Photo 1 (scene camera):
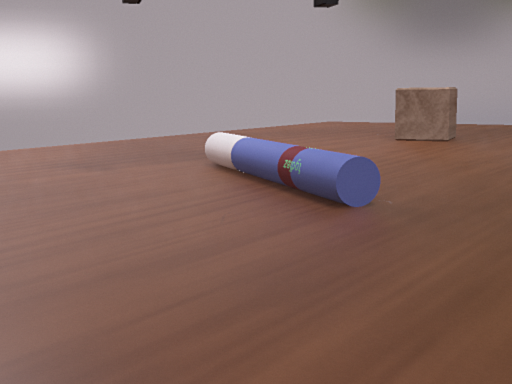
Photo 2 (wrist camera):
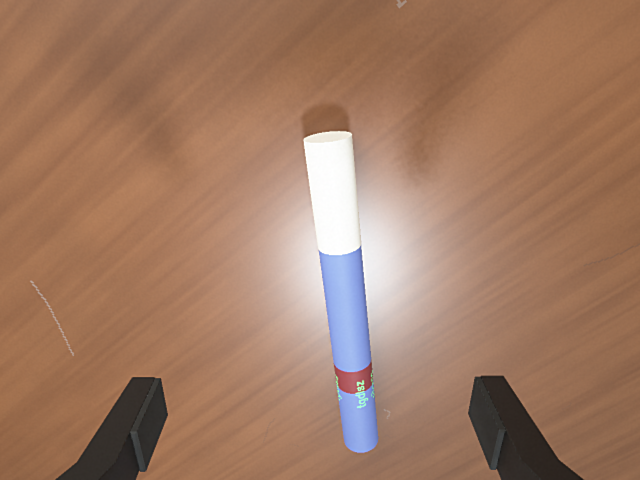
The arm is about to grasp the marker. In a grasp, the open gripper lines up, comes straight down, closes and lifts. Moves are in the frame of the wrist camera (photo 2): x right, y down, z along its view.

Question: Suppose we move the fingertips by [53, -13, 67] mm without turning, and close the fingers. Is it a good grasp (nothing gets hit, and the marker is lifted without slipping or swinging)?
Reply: No.

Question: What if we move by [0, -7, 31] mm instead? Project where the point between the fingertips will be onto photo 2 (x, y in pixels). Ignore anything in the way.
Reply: [318, 340]

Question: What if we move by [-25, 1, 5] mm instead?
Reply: [222, 394]

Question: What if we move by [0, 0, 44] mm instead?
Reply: [318, 351]

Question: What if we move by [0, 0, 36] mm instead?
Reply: [318, 357]

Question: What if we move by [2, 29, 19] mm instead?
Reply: [324, 473]

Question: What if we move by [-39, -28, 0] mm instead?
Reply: [163, 282]
